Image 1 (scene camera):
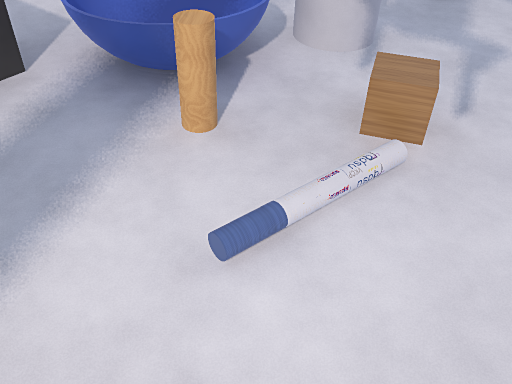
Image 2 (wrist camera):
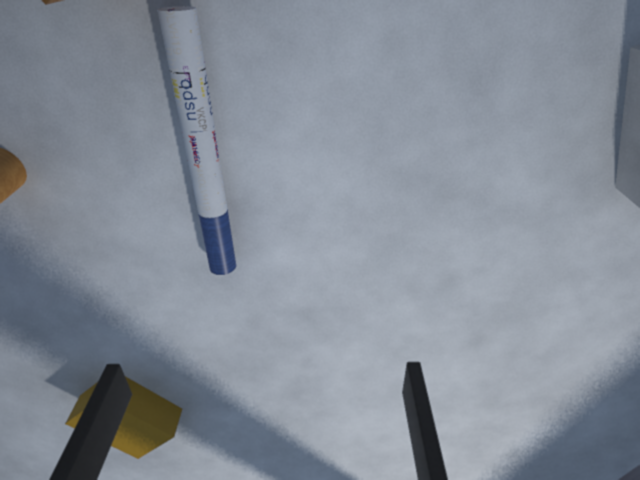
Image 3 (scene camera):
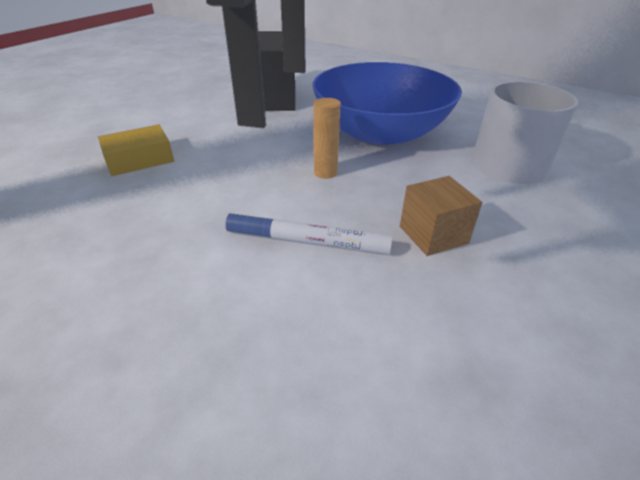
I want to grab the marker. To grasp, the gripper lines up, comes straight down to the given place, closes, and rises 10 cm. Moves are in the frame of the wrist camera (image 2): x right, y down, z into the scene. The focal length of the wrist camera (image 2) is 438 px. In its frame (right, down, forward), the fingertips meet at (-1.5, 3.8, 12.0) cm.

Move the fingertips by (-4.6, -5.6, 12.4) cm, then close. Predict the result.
It's held firmly, and lifts cleanly.

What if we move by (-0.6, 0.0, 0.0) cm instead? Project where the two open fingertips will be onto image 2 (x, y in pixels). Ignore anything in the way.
(103, 379) and (380, 377)

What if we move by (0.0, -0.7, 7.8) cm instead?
(202, 308) and (370, 307)

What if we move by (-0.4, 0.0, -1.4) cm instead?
(84, 397) and (397, 395)

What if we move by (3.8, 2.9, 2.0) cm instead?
(274, 448) and (512, 446)
